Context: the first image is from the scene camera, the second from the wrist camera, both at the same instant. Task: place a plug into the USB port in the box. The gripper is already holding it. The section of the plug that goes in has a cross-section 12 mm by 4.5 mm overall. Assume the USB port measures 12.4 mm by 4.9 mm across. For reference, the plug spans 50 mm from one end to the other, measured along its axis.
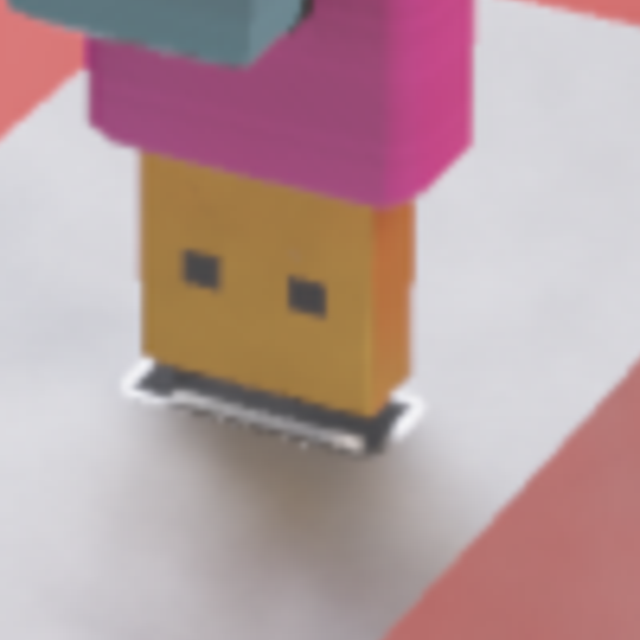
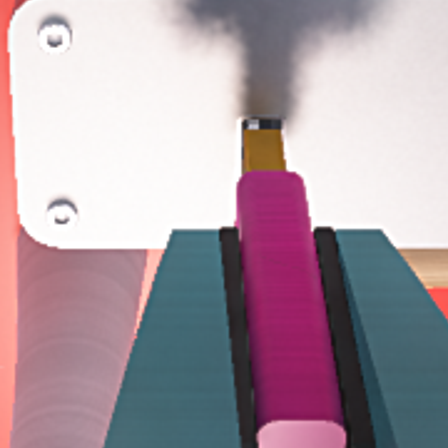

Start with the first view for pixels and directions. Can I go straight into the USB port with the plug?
Yes. It's lined up and straight, so push it straight in.
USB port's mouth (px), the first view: (271, 397)
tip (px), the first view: (275, 368)
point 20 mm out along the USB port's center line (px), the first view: (275, 12)
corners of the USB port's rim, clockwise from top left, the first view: (127, 389), (176, 342), (417, 405), (370, 454)
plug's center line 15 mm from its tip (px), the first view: (277, 82)
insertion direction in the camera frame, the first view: [0.06, 0.87, 0.49]
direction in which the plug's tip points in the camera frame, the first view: [0.06, 0.87, 0.49]
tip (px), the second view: (261, 169)
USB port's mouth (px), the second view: (260, 161)
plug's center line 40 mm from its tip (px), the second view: (288, 407)
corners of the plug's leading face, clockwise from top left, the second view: (244, 128), (281, 128), (277, 209), (241, 209)
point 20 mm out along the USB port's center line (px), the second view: (273, 263)
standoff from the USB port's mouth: 1.6 mm
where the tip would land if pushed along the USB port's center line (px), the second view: (260, 162)
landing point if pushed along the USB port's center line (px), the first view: (274, 398)
